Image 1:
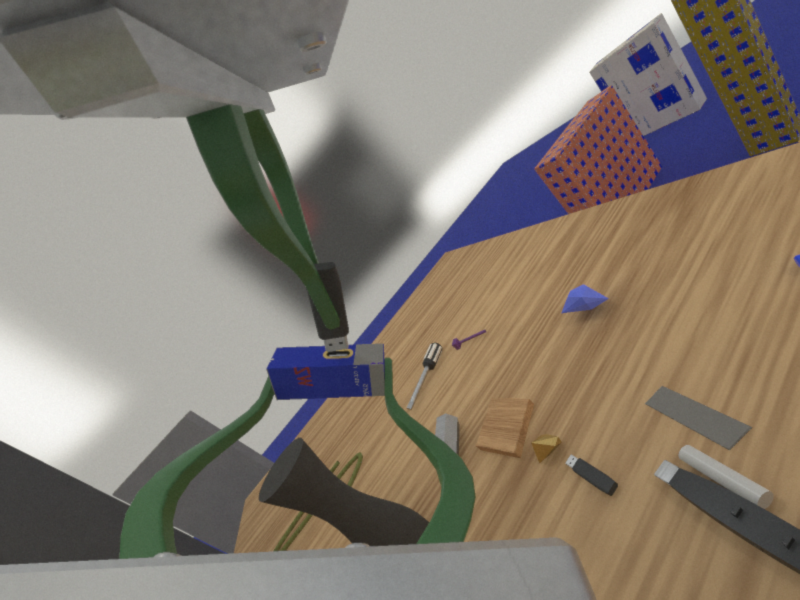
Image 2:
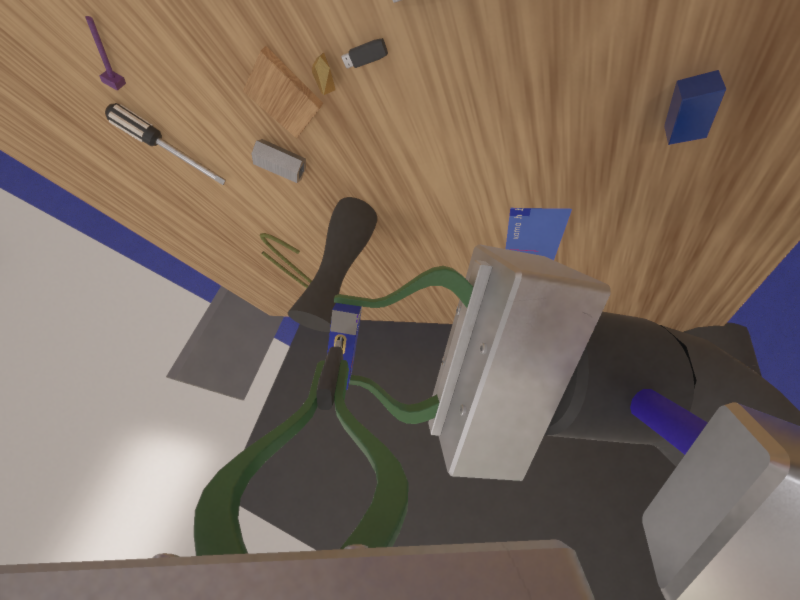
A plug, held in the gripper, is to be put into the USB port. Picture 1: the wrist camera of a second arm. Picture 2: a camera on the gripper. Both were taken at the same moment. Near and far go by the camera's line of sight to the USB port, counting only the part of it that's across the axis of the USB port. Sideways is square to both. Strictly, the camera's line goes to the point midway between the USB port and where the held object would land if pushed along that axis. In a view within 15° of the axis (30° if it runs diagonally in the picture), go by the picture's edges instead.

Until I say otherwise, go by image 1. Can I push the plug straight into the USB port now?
Not yet. Turn the plug 9 degrees clockwise, as seen from its rear end. Then guide it straight in.

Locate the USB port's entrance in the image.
[338, 353]

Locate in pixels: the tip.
[337, 348]

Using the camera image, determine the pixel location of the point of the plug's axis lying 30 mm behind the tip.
[321, 275]

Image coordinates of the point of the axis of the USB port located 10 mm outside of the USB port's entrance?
[334, 331]

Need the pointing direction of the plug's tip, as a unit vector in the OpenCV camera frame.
[0.05, 0.84, 0.54]

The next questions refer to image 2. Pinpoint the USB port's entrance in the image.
[339, 344]

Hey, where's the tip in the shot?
[339, 347]

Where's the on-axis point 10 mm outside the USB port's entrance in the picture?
[335, 356]

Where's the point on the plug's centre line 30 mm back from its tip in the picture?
[326, 393]

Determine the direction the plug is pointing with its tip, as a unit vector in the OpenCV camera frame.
[-0.03, -0.39, 0.92]

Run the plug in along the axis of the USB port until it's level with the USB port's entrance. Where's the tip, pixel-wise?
[340, 344]

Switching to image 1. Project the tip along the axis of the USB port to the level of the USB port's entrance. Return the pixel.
[338, 353]

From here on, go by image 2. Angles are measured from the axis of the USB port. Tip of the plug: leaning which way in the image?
Left

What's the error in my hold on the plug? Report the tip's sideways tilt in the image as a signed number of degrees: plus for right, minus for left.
-2°
